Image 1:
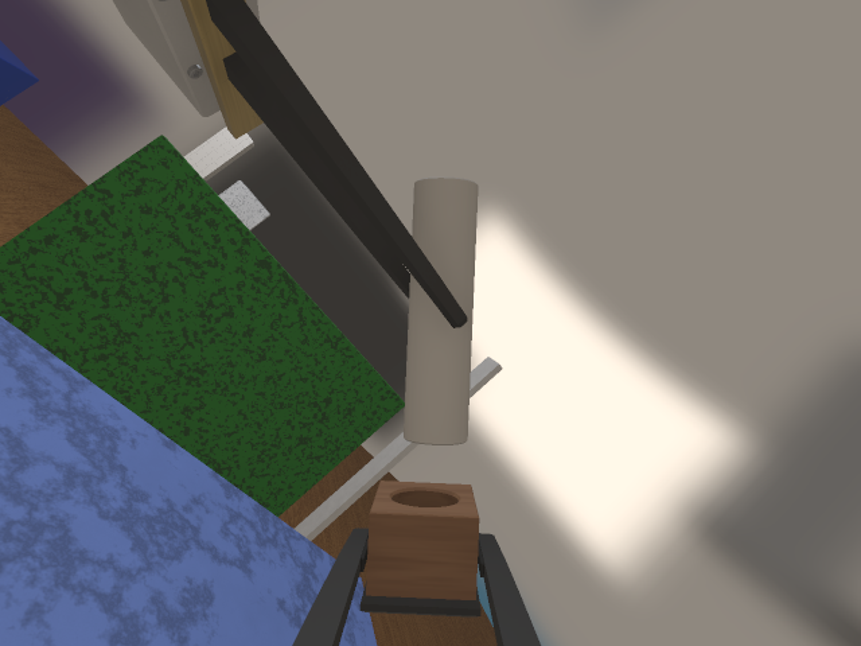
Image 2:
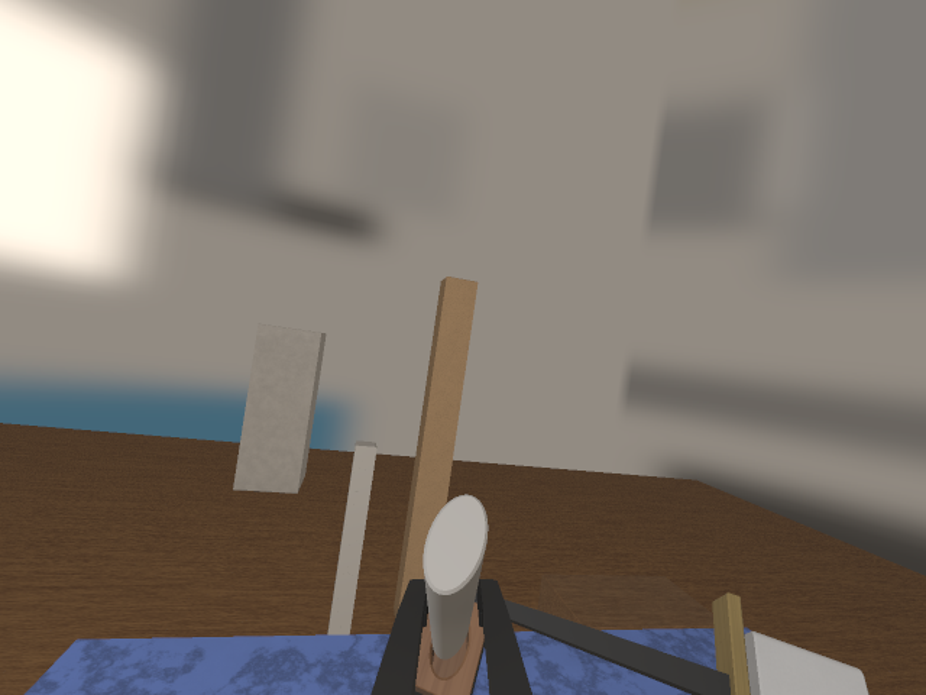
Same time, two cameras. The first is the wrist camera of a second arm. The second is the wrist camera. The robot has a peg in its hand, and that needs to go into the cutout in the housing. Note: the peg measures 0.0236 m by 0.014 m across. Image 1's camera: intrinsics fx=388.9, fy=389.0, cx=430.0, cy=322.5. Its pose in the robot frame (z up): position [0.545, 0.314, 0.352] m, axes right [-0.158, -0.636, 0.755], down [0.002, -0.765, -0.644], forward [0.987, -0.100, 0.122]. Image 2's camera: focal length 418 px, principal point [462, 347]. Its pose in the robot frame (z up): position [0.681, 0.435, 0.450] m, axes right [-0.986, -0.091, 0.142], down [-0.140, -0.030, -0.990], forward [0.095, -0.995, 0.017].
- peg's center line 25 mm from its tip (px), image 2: [452, 609]
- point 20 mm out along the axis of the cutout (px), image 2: [450, 633]
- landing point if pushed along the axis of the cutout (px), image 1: [433, 496]
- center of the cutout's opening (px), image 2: [450, 643]
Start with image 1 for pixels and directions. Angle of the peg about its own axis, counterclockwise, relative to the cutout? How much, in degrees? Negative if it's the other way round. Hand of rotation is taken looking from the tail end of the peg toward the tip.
0
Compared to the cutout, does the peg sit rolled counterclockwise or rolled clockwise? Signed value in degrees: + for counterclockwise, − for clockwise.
0
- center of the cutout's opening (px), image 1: [425, 496]
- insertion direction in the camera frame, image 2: [-0.03, 0.69, 0.72]
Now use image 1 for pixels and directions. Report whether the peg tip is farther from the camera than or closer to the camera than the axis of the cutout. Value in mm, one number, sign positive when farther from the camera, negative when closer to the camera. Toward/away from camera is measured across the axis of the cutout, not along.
0.9
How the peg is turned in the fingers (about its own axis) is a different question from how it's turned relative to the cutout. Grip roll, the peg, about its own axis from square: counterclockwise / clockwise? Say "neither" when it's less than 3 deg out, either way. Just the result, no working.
clockwise
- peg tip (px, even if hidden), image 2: [451, 624]
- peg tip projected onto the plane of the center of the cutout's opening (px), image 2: [451, 634]
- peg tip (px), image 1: [435, 440]
